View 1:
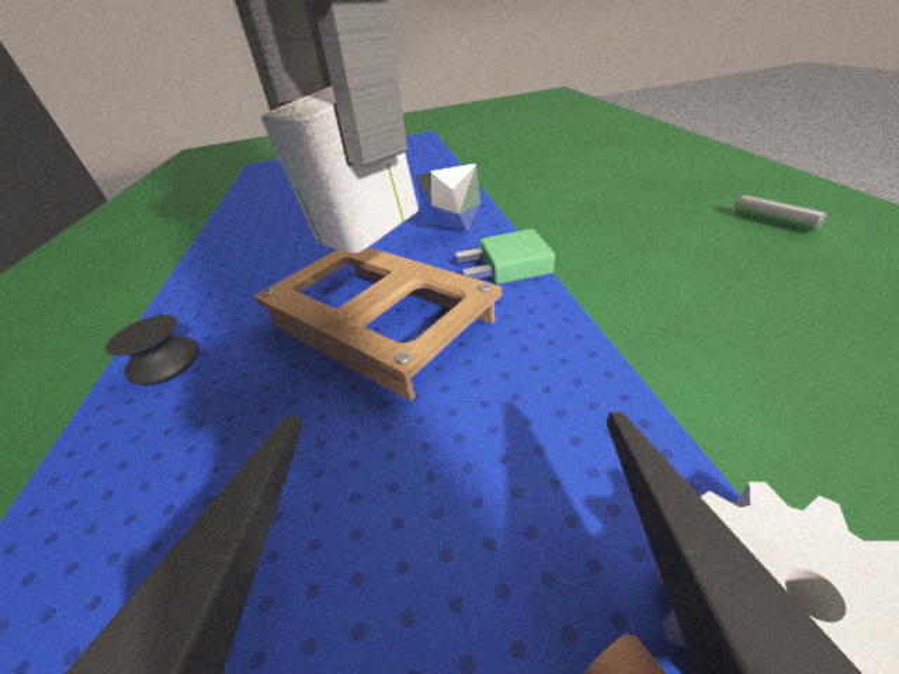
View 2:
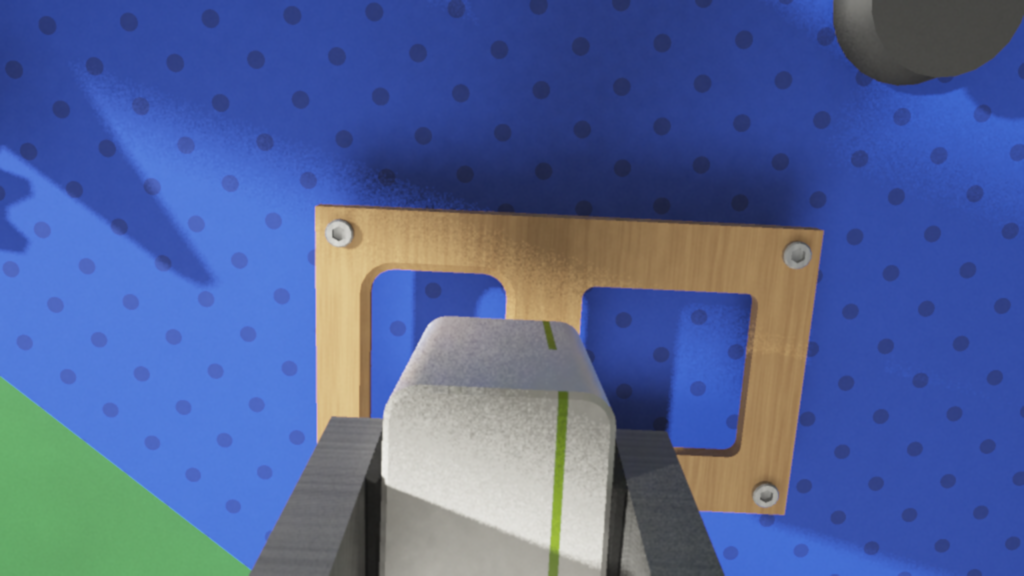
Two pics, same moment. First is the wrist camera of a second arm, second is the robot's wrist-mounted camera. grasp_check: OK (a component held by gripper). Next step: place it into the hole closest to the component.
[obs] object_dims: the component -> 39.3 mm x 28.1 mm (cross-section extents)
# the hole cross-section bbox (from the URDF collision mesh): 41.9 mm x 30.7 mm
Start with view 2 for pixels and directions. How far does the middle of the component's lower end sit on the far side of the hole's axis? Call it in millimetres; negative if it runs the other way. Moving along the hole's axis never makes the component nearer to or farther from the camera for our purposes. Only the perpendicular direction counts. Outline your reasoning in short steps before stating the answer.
View 2: leading end at (498, 424), hole at (435, 363)
View 1: leading end at (368, 225), hole at (412, 307)
Let g be the gap along the axis, d the offset away from view 2's camera, and s the offset to the right in view 2
s ≈ 14.6 mm
In view 2 it looks 7.4 mm out along the axis: 0.33 g + 0.94 d - 0.11 s = 7.4
In view 1 it looks 37.3 mm out along the axis: 0.83 g + 0.31 d + 0.46 s = 37.3
Solving: g = 38.3 mm, d = -3.9 mm
So: -3.9
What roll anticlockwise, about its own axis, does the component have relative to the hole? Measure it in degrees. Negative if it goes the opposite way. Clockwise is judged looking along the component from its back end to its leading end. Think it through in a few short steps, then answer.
Across its leading end, its midline runs from (425, 421) to (571, 428)
Matched to the hole, that would run from (425, 421) to (571, 428)
So it's rolled about 0°
So: 0
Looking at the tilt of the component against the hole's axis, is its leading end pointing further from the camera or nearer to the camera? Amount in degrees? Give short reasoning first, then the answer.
If it were straight, the component would be seen about 23° from end-on
It's seen about 18° from end-on
Its back end leans 23 - 18 = 5° nearer to the camera, so its leading end points further from the camera
So: 5° further
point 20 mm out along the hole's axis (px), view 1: (404, 269)
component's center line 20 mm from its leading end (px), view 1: (352, 178)
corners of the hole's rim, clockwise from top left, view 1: (357, 321), (418, 277), (465, 293), (406, 343)
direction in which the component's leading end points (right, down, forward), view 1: [0.17, 0.71, 0.68]
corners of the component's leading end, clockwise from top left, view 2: (428, 318), (577, 325), (565, 526), (422, 520)
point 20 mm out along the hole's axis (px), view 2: (426, 394)
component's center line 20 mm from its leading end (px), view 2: (497, 464)
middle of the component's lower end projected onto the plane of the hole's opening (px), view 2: (501, 359)
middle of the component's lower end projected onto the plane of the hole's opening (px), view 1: (387, 300)
